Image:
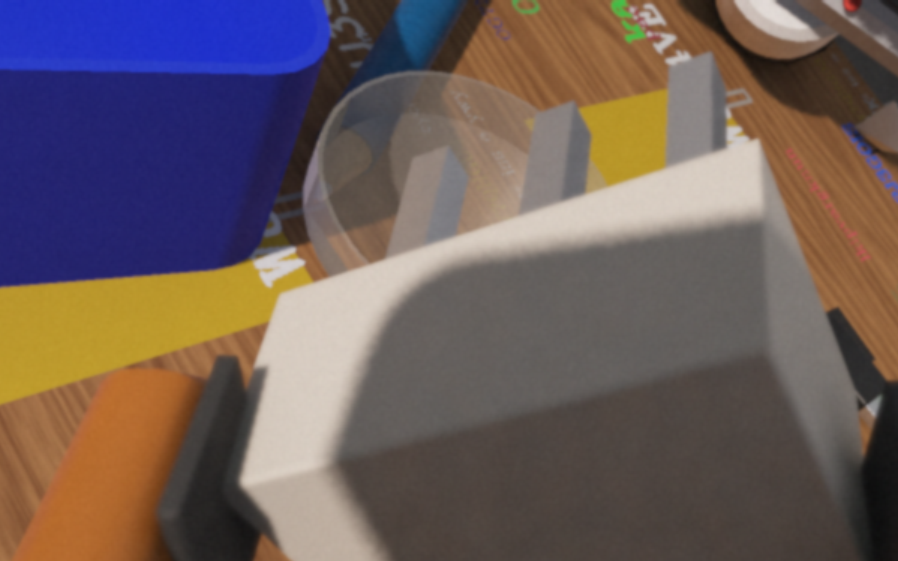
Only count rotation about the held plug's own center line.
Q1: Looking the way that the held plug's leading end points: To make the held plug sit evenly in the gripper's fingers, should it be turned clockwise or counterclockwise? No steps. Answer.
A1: Clockwise
